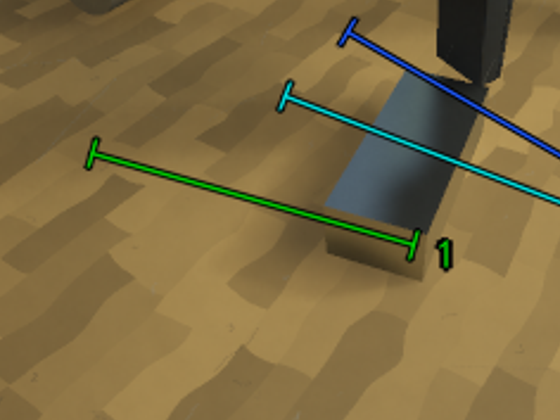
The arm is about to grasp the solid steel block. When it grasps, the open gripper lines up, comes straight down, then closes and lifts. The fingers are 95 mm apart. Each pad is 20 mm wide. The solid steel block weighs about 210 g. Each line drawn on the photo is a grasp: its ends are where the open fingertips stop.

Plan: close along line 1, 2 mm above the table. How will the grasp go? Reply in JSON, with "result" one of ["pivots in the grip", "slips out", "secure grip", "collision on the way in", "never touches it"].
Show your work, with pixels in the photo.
Open fingertips: (92, 153) and (413, 245)
Way in: a finger hits the solid steel block at (433, 178).
Answer: {"result": "collision on the way in"}
